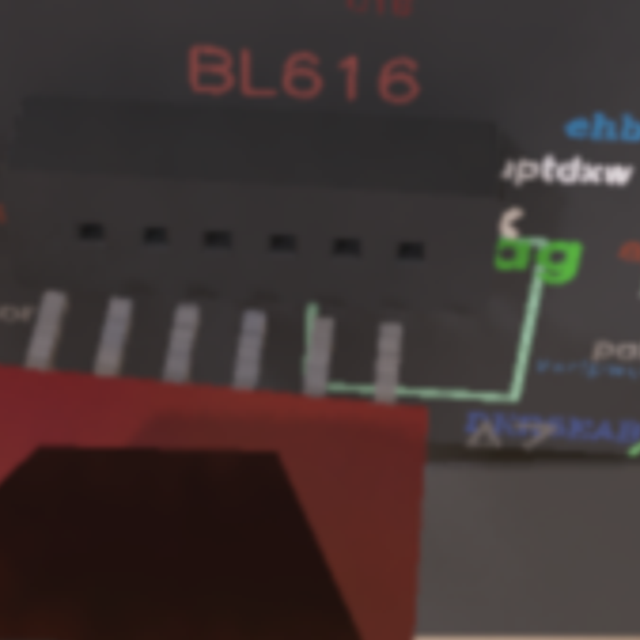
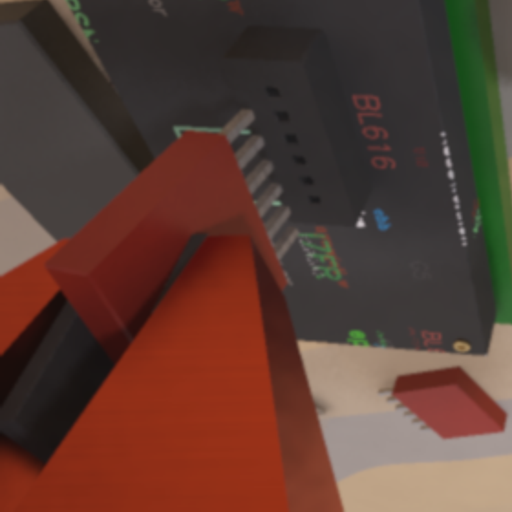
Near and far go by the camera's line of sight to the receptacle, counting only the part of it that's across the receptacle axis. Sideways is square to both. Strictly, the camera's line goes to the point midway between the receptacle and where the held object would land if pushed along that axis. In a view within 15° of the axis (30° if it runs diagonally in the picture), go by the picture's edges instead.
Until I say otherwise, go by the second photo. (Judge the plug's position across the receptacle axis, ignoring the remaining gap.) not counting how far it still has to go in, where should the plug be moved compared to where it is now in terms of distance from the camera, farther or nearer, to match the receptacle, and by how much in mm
farther, 1 mm
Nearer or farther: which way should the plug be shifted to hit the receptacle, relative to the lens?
Farther
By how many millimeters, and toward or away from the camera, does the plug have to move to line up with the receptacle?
1 mm away from the camera.
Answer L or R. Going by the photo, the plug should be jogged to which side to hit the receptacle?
R
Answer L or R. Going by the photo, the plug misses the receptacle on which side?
L
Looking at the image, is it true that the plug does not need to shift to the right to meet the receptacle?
No
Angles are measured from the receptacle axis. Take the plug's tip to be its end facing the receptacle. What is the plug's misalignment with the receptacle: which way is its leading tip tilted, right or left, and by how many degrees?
Right, 8 degrees
